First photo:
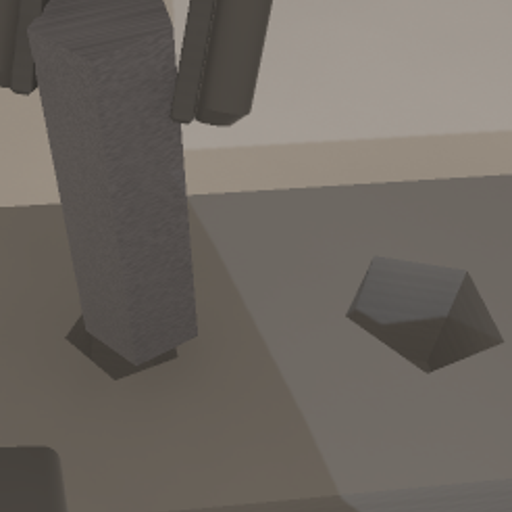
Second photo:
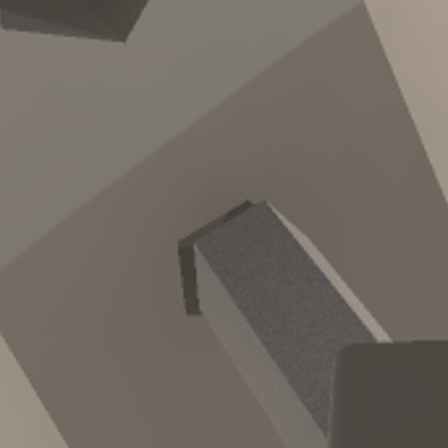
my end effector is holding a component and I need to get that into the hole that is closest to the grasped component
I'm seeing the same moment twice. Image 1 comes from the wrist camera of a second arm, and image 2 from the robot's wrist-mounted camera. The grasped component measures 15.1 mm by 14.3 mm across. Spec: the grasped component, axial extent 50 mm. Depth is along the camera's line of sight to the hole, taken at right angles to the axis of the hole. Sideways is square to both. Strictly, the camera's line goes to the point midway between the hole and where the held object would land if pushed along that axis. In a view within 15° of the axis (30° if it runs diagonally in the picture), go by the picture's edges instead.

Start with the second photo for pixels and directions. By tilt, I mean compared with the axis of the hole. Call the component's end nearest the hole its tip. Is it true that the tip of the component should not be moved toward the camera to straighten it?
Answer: Yes
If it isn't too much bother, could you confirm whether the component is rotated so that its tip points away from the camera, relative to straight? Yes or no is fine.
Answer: No
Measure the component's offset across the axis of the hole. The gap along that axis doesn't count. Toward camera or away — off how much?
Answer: 1.9 mm toward the camera.
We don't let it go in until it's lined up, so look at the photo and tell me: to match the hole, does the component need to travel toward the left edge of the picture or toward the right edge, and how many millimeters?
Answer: Toward the left edge, 1.5 mm
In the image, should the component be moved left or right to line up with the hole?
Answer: Left
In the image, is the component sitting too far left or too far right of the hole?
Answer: Right
